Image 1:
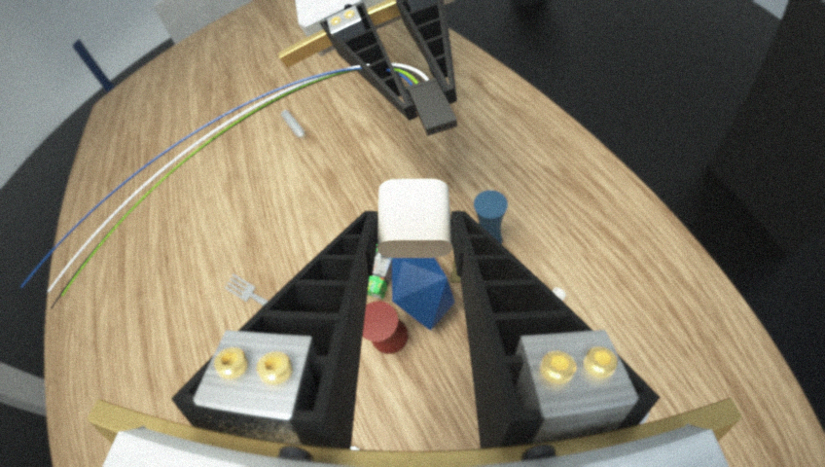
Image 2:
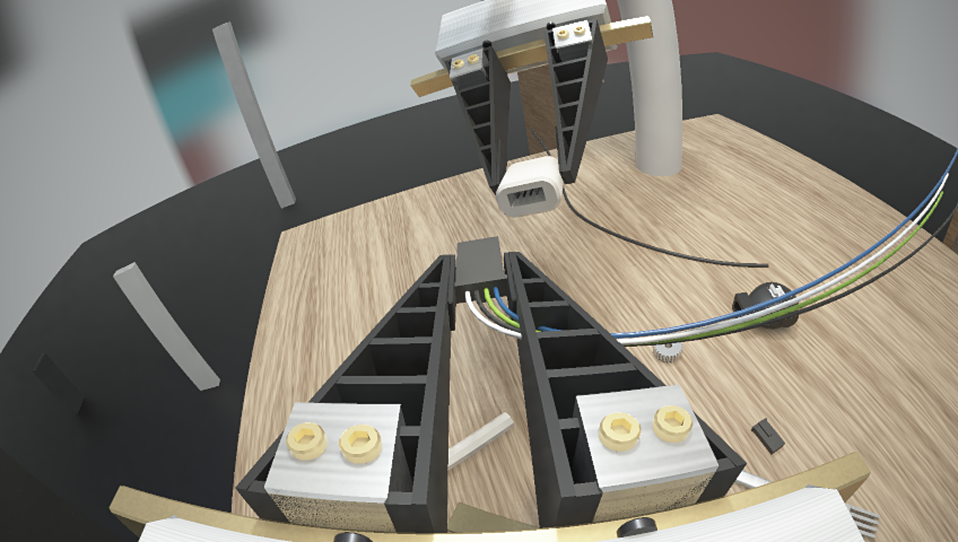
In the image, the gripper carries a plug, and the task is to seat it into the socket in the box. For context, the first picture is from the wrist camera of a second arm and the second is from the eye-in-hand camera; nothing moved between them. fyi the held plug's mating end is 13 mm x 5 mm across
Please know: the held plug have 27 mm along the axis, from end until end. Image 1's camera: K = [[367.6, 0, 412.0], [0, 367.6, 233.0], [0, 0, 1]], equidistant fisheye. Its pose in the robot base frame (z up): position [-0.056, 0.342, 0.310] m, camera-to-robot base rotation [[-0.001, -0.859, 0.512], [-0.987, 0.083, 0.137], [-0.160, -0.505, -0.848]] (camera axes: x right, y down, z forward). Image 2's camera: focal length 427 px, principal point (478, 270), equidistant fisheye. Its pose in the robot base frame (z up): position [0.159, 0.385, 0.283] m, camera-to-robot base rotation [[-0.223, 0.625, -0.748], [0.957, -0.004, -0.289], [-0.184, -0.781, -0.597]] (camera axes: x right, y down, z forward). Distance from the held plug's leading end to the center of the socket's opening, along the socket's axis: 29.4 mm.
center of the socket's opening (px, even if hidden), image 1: (414, 187)
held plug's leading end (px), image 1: (442, 127)
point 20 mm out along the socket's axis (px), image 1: (413, 144)
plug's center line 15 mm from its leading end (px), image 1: (430, 103)
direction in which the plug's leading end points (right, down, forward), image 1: [0.29, 0.86, -0.42]
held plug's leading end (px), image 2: (479, 245)
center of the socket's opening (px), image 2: (526, 197)
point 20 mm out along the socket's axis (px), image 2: (517, 223)
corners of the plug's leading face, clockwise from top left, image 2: (457, 242), (498, 235), (500, 249), (460, 256)
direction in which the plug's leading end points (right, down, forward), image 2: [-0.02, -0.50, 0.87]
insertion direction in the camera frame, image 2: [0.24, -0.56, 0.79]
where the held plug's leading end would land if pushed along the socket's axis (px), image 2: (497, 205)
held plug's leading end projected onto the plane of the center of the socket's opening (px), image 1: (447, 189)

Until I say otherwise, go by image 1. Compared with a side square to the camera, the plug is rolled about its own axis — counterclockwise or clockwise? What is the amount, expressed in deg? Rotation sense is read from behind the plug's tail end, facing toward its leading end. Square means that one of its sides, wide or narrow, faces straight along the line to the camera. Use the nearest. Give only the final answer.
counterclockwise, 11°

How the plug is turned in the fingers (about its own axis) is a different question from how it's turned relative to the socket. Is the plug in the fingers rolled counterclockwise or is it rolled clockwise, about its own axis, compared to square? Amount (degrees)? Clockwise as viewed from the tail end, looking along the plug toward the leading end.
counterclockwise, 7°

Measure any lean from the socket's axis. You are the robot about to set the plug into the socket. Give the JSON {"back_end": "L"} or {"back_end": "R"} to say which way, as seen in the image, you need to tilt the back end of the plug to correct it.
{"back_end": "R"}

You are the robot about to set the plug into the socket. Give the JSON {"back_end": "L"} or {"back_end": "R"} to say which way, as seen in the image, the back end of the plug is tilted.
{"back_end": "L"}

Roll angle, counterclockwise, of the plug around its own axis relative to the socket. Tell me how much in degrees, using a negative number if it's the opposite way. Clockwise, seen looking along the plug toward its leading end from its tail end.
-9

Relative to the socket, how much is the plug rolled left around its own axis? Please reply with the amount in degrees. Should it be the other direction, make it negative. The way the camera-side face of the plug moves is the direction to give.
9

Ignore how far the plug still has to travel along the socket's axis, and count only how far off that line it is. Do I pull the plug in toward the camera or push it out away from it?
Pull it in toward the camera, 1.8 mm.

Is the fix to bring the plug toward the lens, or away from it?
Toward the lens, 1.8 mm.
